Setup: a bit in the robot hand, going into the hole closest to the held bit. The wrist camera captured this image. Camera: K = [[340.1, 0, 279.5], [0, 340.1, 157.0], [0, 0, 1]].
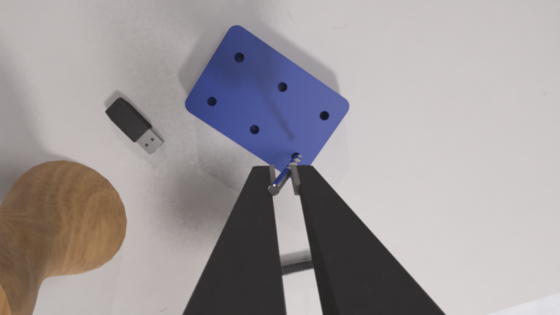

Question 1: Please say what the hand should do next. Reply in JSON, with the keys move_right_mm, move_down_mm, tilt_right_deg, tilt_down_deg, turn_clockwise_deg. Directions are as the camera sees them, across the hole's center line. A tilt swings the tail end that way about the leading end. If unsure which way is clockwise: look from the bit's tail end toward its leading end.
{"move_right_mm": -0.8, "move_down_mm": 1.9, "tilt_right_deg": 11, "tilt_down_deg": 0, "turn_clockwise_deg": 0}
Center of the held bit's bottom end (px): (298, 157)
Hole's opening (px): (295, 157)
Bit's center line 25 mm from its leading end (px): (291, 166)
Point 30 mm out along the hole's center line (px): (299, 167)
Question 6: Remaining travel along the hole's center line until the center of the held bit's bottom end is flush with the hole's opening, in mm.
Unclear when looking along the axis: about 0 to 20 mm. A side view would help.
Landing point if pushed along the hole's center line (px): (297, 153)
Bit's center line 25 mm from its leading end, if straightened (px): (301, 166)
